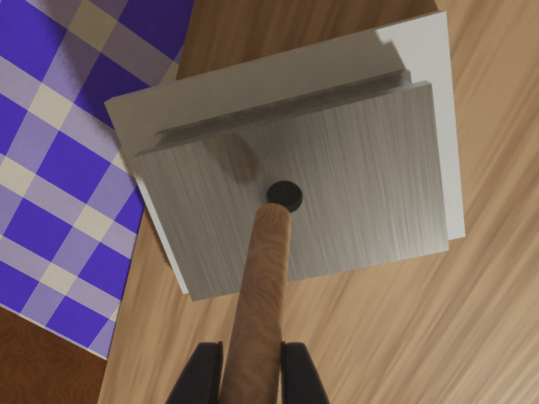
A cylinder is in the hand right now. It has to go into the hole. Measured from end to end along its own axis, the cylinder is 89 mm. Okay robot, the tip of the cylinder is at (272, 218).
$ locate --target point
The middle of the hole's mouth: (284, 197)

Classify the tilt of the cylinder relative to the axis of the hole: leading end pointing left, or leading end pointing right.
right
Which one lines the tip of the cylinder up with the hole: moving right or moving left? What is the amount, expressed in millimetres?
right, 4.4 mm
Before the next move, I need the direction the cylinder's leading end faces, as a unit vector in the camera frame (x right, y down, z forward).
[0.09, -0.55, 0.83]
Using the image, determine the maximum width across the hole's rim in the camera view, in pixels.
37 px
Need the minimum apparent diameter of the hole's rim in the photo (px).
33 px
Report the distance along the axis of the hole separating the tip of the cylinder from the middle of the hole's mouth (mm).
11.1 mm
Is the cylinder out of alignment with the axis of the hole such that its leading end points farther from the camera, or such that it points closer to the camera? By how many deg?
closer, 8 deg
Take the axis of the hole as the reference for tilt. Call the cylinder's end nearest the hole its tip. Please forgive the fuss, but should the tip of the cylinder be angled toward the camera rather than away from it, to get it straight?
No
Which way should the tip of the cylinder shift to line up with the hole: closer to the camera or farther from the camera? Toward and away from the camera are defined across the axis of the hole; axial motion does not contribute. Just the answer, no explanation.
closer
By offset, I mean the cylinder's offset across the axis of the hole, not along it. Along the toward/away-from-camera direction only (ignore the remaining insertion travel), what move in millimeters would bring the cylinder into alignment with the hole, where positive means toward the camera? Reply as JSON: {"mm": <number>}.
{"mm": 3.9}
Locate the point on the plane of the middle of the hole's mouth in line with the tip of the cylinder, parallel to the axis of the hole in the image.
(273, 206)
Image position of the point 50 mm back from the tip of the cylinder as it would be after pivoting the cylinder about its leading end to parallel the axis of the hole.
(270, 299)
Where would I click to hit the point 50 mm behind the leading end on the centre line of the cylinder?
(259, 317)
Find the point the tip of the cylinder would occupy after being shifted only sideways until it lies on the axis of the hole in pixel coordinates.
(284, 209)
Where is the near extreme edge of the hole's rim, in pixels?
(284, 180)
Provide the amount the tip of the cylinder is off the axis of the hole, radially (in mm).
5.9 mm
